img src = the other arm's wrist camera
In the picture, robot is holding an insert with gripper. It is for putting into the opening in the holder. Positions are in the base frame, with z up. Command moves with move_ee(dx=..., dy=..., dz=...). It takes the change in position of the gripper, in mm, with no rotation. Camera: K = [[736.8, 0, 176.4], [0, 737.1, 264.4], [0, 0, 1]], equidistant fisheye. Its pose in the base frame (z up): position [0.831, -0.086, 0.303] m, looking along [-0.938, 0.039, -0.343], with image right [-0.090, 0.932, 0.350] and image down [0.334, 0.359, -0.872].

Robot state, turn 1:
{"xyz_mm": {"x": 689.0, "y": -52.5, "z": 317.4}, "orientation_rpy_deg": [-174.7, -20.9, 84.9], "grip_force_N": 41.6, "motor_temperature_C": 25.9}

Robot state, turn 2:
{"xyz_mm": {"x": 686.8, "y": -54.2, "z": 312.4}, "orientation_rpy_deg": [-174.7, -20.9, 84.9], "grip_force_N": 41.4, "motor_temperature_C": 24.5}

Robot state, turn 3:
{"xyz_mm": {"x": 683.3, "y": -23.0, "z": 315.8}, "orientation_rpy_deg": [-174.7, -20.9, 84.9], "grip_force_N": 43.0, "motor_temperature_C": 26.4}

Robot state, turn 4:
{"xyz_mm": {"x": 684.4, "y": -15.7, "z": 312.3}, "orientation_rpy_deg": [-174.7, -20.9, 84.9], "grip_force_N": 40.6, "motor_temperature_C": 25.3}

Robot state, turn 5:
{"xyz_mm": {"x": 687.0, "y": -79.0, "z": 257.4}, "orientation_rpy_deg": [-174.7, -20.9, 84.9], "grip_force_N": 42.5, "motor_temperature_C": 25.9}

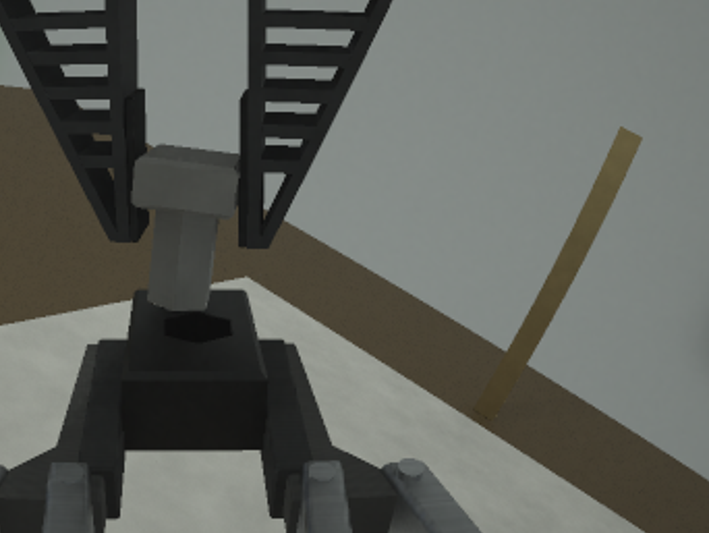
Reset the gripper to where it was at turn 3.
move_ee(dx=-3.7, dy=56.0, dz=58.4)
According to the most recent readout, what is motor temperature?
25.9 C
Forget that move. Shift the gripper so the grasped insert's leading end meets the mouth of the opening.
move_ee(dx=8.7, dy=5.0, dz=-0.2)
